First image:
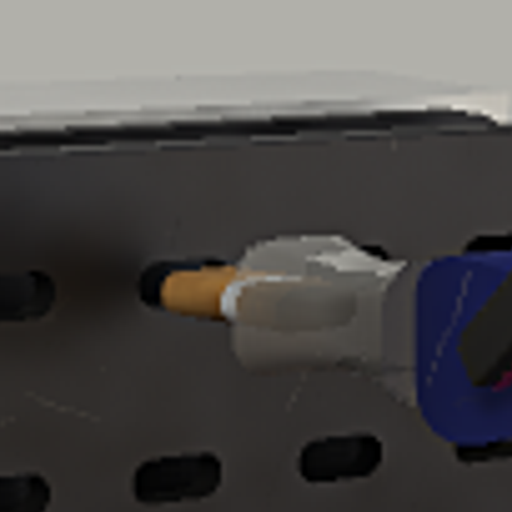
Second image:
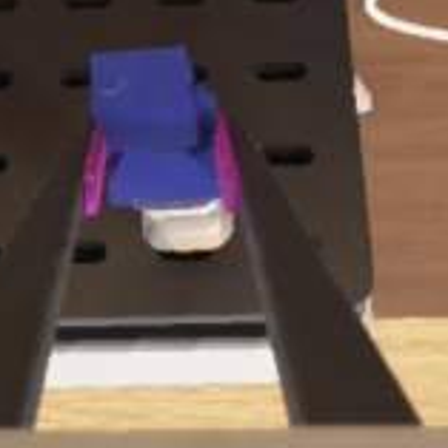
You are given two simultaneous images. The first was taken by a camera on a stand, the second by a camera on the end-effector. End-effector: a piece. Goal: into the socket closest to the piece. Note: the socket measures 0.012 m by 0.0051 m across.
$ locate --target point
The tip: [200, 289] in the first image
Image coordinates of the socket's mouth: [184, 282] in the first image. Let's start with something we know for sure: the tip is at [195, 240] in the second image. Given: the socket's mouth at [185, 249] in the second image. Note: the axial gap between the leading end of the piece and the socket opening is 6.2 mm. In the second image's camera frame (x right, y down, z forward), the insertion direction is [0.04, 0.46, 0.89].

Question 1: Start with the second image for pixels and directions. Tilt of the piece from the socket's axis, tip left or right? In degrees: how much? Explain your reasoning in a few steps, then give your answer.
Tip at [195, 240]
50 mm back along its center line: [161, 142]
If it were straight, that would be at [189, 129]
The difference has a component of 29.2 px left
At about 6.02 px/mm, that's 29.2 / 6.02 = 4.9 mm
Its tail end leans asin(4.9 / 50) = 6° that way, so its tip points right
Final answer: 6° right
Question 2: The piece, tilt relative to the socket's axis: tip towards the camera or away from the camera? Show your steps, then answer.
If it were straight, the piece would be seen about 22° from end-on
It's seen about 20° from end-on
Its tail end leans 22 - 20 = 2° towards the camera, so its tip points away from the camera
Final answer: Away
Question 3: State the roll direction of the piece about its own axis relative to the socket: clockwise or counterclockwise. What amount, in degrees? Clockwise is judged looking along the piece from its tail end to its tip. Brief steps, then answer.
Across its tip, its midline runs from [170, 241] to [221, 238]
Matched to the socket, that would run from [170, 241] to [221, 238]
So it's rolled about 0°
Final answer: 0°
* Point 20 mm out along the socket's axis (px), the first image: [296, 312]
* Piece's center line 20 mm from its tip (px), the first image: [330, 310]
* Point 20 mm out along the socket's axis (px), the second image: [182, 212]
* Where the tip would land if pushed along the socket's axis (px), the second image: [196, 251]
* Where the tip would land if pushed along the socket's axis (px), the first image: [166, 281]
